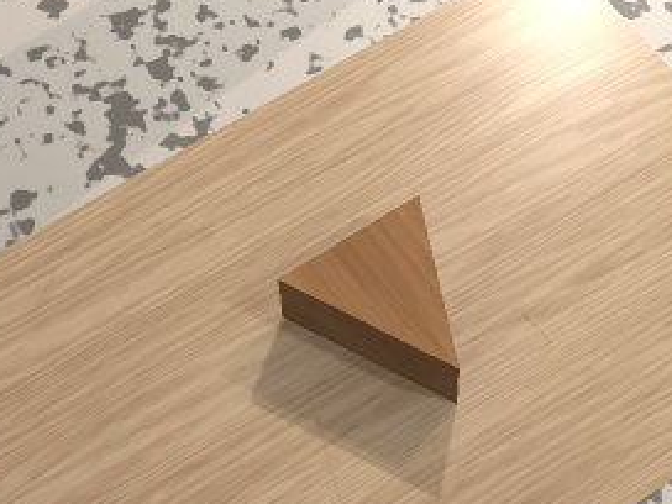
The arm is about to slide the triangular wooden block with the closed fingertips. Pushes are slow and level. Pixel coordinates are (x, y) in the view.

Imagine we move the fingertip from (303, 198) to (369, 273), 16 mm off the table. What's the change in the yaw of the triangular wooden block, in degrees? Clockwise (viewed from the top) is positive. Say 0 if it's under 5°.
0
